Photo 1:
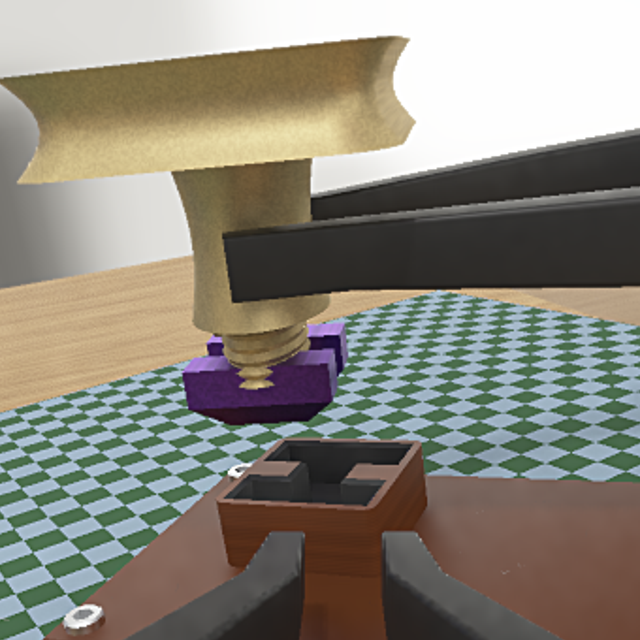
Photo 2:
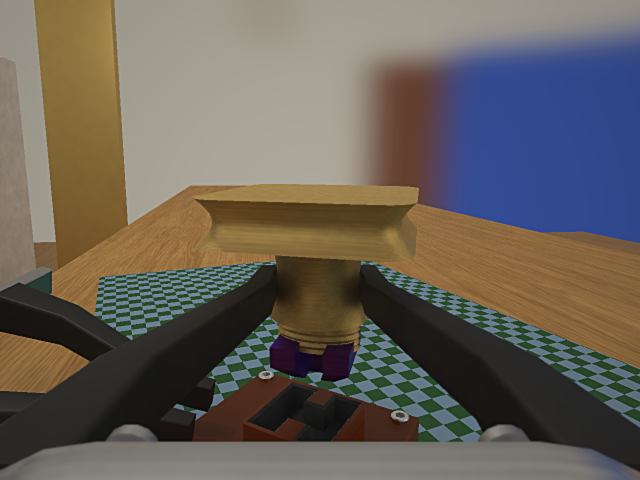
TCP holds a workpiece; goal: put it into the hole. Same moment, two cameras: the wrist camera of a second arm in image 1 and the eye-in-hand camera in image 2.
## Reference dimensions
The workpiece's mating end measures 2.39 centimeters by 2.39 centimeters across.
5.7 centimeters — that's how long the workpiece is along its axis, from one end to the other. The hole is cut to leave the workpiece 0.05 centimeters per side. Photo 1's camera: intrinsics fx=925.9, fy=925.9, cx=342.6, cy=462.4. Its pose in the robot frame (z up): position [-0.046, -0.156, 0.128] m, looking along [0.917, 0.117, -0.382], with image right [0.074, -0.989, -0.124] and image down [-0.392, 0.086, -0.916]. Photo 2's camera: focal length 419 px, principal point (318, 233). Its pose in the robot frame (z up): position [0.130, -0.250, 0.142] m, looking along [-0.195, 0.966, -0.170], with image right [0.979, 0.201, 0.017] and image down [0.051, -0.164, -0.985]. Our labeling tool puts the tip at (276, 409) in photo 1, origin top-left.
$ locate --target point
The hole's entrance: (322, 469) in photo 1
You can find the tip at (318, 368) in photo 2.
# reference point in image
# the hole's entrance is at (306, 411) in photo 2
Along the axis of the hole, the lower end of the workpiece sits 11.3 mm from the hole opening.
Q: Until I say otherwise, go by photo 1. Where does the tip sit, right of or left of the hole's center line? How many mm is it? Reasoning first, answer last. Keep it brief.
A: Tip at (276, 409), hole at (322, 469)
Gap along the axis ≈ 11.3 mm
Pushed straight in, it lands at (286, 468)
Its miss has a component of 35.6 px left
Scale that way ≈ 5.6 px/mm
Offset = 35.6 / 5.6 = 6.4 mm
=> left, 6.4 mm

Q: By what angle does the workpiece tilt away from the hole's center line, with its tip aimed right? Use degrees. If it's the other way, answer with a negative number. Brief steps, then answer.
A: Tip at (276, 409)
50 mm back along its center line: (235, 106)
If it were straight, that would be at (227, 106)
The difference has a component of 7.7 px right
At about 6.48 px/mm, that's 7.7 / 6.48 = 1.2 mm
Its tail end leans asin(1.2 / 50) = 1° that way, so its tip points left
=> -1

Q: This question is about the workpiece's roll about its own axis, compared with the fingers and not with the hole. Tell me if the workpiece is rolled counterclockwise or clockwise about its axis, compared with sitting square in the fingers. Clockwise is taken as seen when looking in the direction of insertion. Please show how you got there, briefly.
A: Across its tip, its midline runs from (239, 411) to (314, 407)
Square in the fingers, that would run from (238, 414) to (314, 404)
So it's rolled about 14° clockwise
=> clockwise

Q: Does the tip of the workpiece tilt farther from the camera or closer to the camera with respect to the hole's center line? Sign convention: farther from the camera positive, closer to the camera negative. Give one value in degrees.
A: 1

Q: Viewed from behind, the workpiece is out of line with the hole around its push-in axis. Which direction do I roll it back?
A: Clockwise

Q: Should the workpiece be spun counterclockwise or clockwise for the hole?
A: Clockwise

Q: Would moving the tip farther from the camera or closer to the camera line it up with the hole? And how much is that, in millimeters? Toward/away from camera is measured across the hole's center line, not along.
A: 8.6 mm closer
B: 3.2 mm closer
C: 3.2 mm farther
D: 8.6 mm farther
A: B

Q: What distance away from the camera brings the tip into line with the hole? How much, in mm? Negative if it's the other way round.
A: -3.2

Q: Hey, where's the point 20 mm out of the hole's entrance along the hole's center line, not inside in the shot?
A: (306, 361)

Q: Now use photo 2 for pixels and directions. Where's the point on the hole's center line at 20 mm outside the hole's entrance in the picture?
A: (307, 351)

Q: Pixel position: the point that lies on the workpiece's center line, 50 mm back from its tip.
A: (318, 215)

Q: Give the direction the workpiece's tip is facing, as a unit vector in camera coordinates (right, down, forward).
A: [0.00, 0.98, 0.19]

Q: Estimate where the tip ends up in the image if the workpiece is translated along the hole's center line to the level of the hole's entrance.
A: (317, 400)
